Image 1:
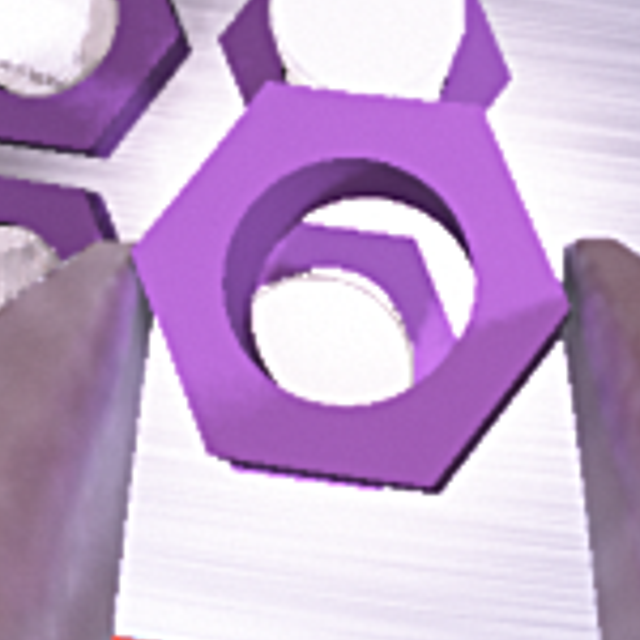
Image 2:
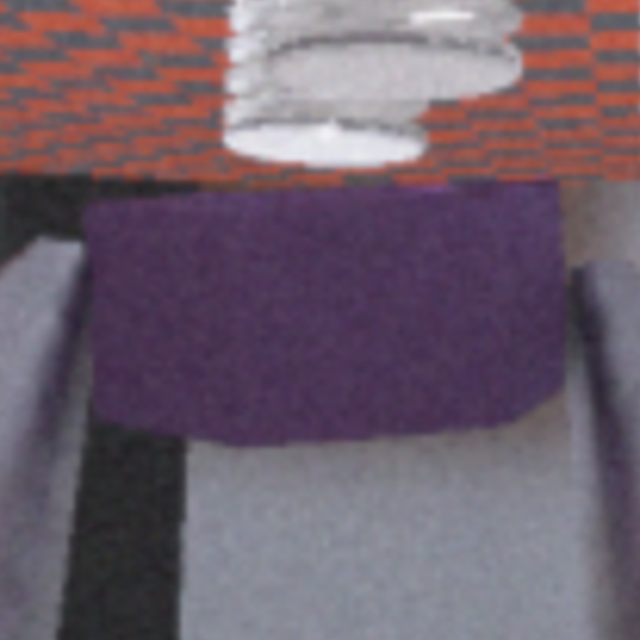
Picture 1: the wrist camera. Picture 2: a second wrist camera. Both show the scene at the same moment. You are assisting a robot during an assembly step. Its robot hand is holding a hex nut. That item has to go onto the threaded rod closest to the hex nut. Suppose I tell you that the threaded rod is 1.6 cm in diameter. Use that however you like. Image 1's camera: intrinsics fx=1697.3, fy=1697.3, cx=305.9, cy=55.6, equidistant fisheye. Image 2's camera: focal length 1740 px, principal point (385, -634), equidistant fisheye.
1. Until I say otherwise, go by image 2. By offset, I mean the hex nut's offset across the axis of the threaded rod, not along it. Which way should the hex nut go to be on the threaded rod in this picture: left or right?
right
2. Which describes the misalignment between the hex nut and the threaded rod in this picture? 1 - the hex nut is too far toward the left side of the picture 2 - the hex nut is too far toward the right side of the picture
1
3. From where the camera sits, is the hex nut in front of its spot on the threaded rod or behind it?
behind
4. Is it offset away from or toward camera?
Away
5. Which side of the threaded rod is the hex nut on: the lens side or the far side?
the far side
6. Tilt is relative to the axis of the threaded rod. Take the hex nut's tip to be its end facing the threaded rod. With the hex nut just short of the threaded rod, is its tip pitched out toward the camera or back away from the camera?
Out toward the camera
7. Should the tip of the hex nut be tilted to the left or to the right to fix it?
The tip should be tilted to the right.
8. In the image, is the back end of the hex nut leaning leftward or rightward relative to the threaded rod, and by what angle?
Rightward, 5°
